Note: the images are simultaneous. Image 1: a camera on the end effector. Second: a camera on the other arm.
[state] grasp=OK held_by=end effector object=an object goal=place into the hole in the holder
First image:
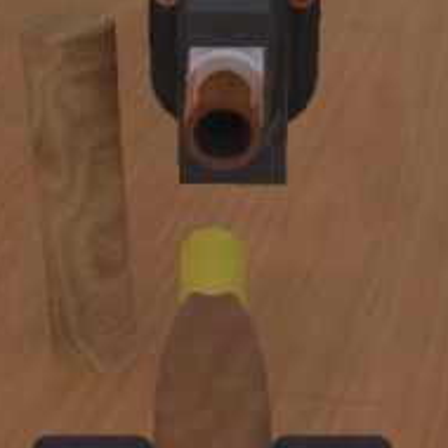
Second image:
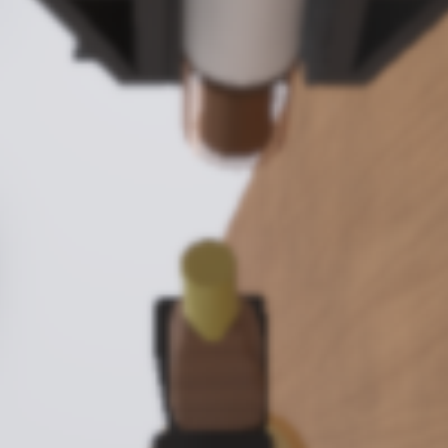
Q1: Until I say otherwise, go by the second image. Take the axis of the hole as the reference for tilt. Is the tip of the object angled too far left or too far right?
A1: Too far left
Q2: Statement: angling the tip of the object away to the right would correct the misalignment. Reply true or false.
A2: true
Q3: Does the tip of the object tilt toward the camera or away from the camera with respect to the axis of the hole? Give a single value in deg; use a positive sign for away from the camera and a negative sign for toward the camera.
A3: 1.4
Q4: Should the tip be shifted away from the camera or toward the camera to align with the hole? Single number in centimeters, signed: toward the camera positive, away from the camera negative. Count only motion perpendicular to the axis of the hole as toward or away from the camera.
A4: 0.04
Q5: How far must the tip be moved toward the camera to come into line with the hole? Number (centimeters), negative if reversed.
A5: 0.04
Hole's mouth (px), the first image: [222, 135]
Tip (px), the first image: [212, 251]
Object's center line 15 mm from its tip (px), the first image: [212, 347]
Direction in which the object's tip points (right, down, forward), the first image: [0.00, -0.50, 0.87]
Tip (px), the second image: [207, 261]
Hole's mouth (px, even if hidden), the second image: [235, 126]
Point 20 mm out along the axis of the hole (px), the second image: [228, 231]
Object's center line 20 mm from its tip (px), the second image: [214, 341]
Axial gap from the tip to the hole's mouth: 2.79 cm
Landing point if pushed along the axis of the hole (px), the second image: [213, 121]
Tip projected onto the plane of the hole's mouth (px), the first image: [218, 120]
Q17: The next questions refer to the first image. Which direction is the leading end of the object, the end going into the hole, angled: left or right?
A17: left
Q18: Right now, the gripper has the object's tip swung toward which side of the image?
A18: Left
